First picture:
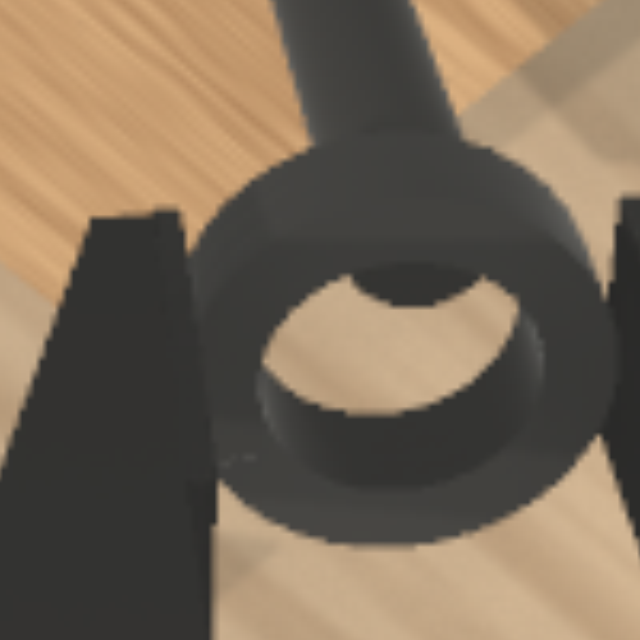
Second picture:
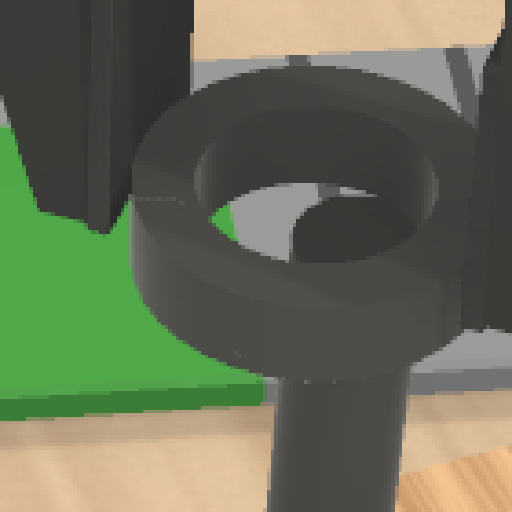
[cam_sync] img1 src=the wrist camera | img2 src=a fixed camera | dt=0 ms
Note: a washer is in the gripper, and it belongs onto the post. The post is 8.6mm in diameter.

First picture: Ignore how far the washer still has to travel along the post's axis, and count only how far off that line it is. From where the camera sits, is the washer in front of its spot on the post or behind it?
behind

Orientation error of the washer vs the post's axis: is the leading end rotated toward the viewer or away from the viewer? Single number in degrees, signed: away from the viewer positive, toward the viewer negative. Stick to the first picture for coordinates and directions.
1.3

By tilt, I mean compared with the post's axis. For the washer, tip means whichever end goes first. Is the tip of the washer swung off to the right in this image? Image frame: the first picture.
Yes.

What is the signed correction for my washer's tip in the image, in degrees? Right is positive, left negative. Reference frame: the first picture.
-1.7°

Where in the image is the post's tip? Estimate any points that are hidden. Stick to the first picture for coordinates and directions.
[420, 244]

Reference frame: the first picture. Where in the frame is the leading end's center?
[383, 305]

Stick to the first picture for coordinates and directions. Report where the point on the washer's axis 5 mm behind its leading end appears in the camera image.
[397, 363]

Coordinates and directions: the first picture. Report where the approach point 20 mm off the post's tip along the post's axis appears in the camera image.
[504, 501]

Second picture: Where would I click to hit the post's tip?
[358, 241]

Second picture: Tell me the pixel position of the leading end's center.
[311, 260]

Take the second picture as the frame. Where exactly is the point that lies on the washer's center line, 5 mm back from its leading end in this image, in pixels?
[315, 200]

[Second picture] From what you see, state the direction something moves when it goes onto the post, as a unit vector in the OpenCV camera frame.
[-0.04, 0.66, 0.75]

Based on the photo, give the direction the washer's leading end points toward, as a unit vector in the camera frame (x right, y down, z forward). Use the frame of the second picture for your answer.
[-0.01, 0.68, 0.73]

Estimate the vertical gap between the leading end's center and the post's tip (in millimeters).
1

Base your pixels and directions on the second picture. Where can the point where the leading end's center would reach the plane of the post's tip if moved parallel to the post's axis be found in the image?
[311, 267]

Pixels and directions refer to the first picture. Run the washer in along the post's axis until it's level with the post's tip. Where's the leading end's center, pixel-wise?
[381, 298]

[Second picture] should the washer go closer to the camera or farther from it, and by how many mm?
farther from the camera, 3 mm

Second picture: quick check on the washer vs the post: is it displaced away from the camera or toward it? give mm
toward the camera, 3 mm
